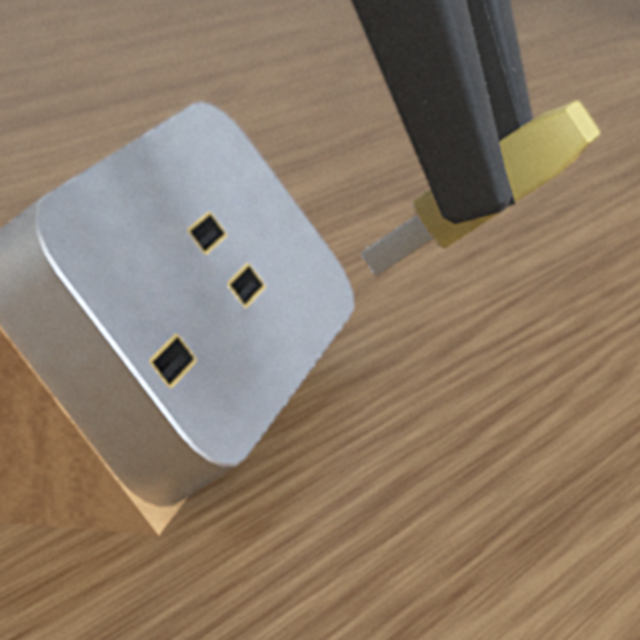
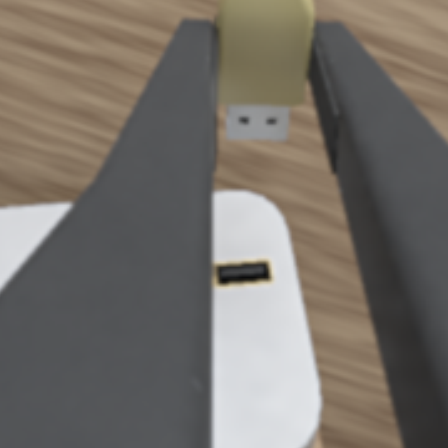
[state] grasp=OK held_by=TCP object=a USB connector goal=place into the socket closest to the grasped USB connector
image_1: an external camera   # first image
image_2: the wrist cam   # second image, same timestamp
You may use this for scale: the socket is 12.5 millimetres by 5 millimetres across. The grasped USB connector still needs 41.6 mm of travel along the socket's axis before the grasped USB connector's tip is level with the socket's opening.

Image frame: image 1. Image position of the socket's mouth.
[173, 360]

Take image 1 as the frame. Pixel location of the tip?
[378, 257]

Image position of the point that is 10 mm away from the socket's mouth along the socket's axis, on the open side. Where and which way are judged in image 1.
[217, 330]

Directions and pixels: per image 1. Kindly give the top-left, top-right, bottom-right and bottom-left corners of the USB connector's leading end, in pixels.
[359, 253], [381, 238], [397, 261], [375, 277]

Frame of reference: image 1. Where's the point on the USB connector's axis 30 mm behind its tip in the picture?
[531, 155]

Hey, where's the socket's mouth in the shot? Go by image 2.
[243, 273]

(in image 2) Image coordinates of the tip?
[256, 131]

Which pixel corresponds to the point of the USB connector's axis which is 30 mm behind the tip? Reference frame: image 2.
[263, 17]

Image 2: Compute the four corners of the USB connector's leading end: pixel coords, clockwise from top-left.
[226, 121], [285, 122], [287, 141], [226, 139]

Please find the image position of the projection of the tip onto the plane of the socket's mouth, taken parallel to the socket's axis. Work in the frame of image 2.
[247, 252]

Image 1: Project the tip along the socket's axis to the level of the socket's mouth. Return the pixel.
[186, 385]

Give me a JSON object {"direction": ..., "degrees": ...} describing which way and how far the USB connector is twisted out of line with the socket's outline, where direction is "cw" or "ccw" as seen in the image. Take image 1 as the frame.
{"direction": "cw", "degrees": 6}

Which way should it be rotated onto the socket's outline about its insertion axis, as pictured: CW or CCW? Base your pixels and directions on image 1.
CCW

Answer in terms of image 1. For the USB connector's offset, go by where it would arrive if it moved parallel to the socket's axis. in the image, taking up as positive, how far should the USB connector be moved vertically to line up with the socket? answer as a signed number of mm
+4.7 mm

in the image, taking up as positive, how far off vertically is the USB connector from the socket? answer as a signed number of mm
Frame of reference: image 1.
-4.7 mm

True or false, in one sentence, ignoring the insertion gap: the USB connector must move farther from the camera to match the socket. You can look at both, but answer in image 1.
True, it must move farther from the camera.
